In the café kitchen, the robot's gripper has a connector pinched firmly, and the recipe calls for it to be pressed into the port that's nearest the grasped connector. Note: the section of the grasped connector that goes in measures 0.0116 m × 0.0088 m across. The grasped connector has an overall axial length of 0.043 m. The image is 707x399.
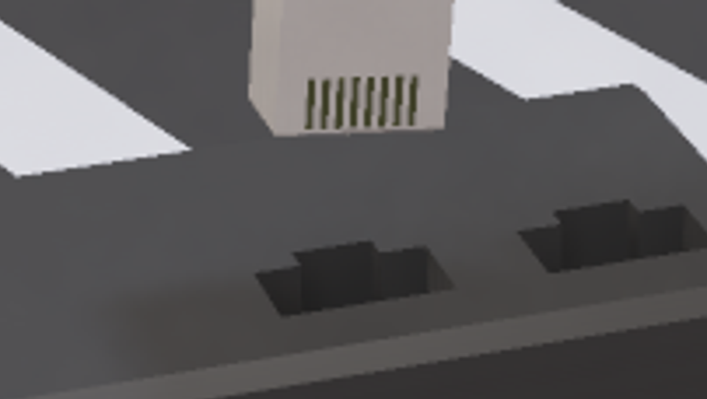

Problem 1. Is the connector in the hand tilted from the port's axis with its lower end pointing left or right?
Left
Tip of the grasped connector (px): (345, 116)
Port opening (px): (354, 280)
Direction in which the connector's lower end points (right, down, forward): [-0.08, 0.85, 0.52]
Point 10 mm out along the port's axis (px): (348, 143)
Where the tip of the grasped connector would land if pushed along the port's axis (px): (353, 280)
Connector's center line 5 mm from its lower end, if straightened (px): (342, 44)
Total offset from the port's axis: 0.1 mm
